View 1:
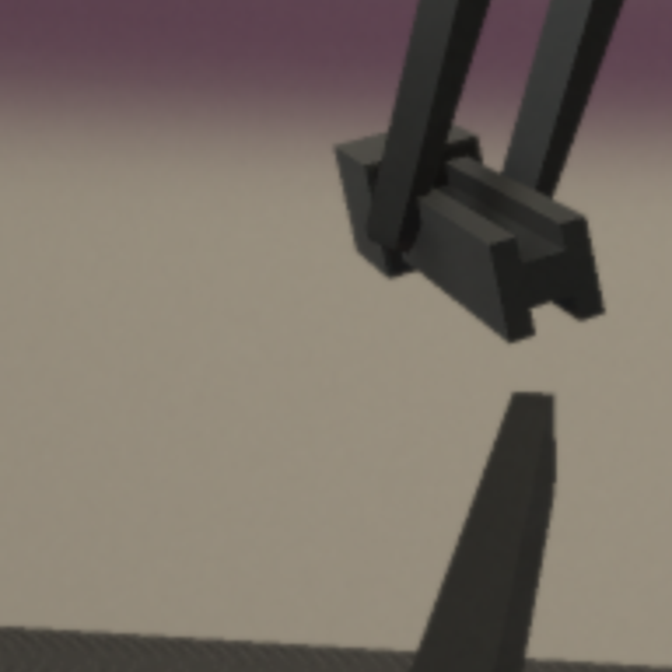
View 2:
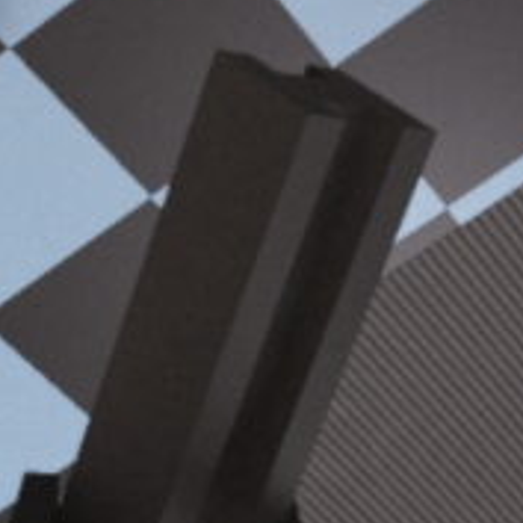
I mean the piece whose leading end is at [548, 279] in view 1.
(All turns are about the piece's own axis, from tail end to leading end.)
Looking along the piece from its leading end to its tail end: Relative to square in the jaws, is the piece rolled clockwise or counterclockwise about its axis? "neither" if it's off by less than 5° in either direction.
Counterclockwise
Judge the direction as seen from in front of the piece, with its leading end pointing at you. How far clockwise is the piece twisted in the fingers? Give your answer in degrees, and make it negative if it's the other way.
-32
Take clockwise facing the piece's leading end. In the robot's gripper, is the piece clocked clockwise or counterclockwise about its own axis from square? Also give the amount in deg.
Counterclockwise, 32°
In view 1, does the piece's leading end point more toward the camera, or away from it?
Toward
